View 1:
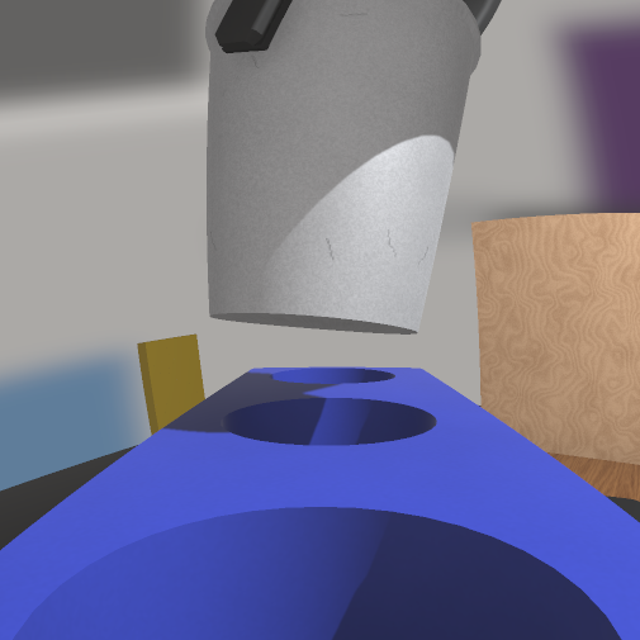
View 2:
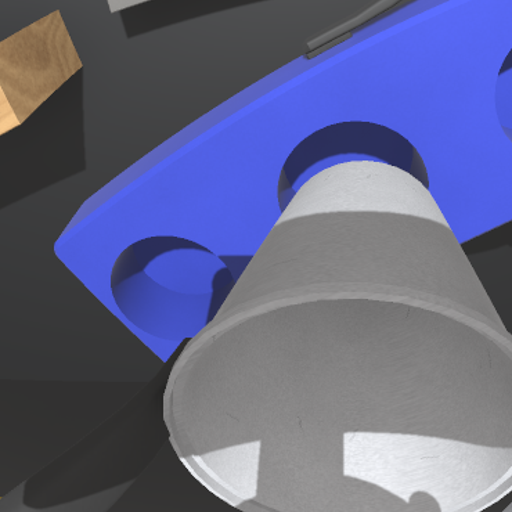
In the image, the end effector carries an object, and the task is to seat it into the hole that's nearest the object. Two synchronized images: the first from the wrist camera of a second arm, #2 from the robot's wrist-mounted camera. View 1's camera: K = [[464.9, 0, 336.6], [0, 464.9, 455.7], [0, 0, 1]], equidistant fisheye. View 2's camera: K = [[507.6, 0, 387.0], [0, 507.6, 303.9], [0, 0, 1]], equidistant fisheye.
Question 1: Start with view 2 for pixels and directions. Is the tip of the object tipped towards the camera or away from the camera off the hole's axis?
away

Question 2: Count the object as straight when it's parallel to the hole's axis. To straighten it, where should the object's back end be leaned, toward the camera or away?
It should be leaned away from the camera.

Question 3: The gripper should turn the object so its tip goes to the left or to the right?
So the tip goes to the left.

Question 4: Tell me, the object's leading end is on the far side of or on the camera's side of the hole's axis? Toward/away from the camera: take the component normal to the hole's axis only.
far side

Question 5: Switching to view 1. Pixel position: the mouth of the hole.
(328, 416)

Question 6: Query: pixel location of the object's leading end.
(313, 323)

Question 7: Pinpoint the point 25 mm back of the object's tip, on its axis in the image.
(324, 207)

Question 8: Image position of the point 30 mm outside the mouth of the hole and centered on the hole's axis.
(328, 271)

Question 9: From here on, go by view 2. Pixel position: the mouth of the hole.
(353, 193)

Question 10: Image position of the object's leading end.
(363, 234)

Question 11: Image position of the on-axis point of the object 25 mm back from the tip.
(361, 289)

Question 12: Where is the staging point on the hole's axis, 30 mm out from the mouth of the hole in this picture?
(362, 247)

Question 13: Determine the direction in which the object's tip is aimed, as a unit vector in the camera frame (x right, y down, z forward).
[-0.02, -0.60, 0.80]

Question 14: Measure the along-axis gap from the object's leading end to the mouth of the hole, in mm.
19 mm

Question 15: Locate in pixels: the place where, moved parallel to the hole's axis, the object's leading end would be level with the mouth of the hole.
(357, 201)

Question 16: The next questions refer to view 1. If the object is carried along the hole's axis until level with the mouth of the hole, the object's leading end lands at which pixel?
(314, 416)
